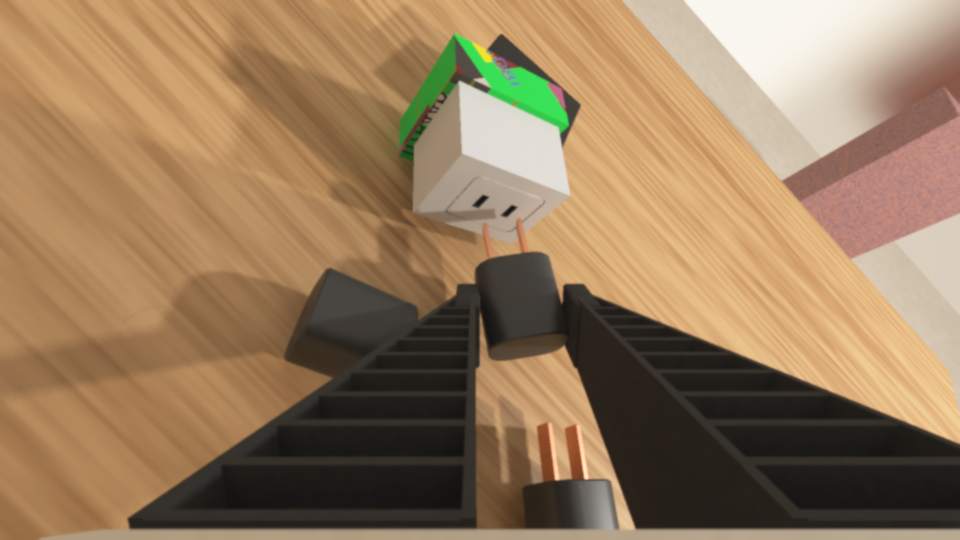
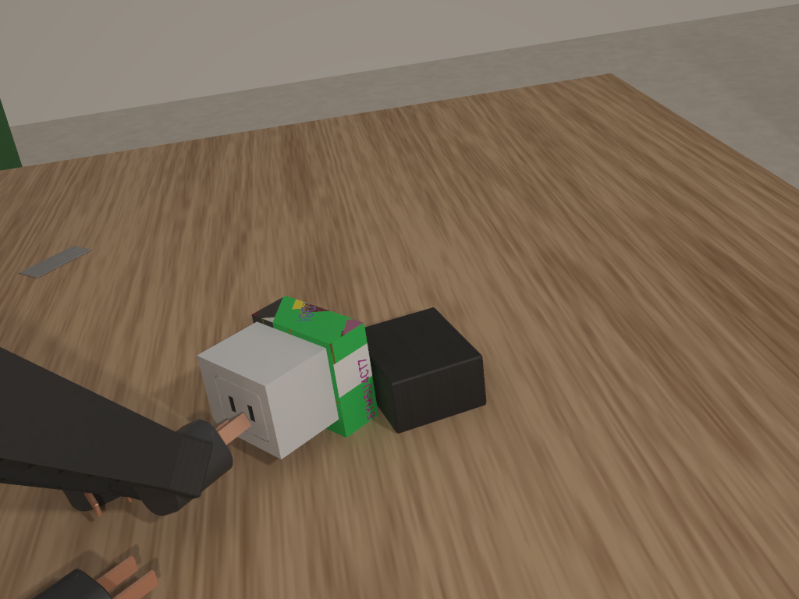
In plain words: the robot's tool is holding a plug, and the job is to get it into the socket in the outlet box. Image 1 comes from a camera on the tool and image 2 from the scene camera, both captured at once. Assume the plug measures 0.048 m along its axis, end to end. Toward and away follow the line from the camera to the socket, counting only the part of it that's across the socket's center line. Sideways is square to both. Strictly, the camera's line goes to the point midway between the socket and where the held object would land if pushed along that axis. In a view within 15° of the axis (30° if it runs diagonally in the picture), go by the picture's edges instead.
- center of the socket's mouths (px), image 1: x=494, y=206
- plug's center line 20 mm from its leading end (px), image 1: x=511, y=272
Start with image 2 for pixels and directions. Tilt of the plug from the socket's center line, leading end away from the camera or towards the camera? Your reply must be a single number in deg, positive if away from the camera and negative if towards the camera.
+7
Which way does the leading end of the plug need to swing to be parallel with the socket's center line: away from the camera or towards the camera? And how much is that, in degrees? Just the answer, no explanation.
7° towards
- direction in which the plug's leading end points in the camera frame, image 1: [-0.16, -0.89, 0.43]
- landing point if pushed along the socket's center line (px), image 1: x=500, y=213
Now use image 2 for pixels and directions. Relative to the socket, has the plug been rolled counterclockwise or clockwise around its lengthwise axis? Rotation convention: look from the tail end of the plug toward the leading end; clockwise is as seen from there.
counterclockwise
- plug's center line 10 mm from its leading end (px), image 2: x=222, y=435
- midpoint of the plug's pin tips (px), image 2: x=239, y=422
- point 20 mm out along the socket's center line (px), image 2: x=203, y=432
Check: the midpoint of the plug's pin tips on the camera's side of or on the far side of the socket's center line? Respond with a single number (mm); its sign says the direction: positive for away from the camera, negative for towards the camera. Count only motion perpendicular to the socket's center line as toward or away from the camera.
-1.8
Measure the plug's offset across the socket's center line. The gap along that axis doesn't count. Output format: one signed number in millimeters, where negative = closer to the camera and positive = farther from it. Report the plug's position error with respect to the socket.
-1.8
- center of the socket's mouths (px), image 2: x=241, y=408
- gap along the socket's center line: 5.2 mm
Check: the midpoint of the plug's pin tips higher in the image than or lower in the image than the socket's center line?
lower
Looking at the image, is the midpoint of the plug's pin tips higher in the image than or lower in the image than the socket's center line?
lower
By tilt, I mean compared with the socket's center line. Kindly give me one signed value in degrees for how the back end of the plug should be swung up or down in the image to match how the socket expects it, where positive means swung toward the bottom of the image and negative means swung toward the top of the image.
-4°
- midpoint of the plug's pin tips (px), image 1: x=501, y=224
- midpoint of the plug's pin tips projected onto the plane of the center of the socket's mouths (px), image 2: x=248, y=416
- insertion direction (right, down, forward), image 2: [0.66, -0.42, 0.62]
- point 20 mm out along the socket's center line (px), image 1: x=498, y=252
